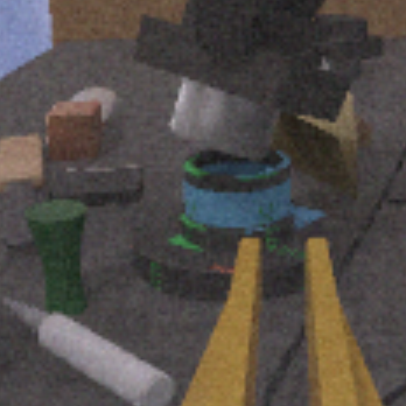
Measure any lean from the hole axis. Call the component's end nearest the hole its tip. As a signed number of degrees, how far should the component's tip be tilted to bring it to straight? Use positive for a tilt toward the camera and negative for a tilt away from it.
-9°
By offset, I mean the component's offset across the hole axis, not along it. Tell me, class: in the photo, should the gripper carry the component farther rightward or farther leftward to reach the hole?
It should carry it farther rightward.
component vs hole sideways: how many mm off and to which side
6.1 mm, left
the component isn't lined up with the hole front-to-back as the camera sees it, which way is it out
forward, toward the camera
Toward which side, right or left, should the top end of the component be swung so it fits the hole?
left
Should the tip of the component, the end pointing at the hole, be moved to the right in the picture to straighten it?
Yes
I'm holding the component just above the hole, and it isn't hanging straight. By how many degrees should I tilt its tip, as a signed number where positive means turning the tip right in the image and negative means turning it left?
19°
